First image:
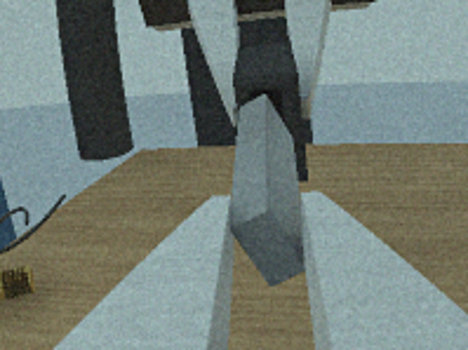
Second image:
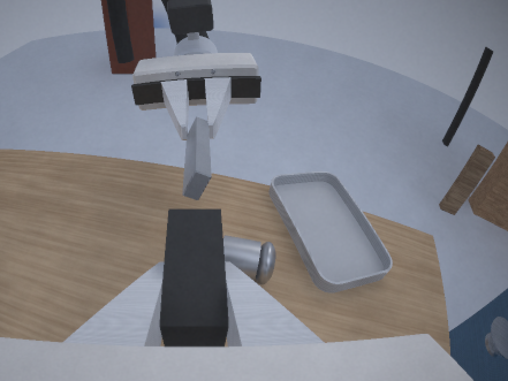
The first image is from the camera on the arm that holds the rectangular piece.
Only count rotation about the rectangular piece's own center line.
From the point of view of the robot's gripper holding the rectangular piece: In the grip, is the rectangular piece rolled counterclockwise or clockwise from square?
counterclockwise
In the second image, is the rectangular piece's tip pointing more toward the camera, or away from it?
toward
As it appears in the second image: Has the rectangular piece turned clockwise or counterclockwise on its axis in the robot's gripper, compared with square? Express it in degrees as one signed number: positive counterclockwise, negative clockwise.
-27.6
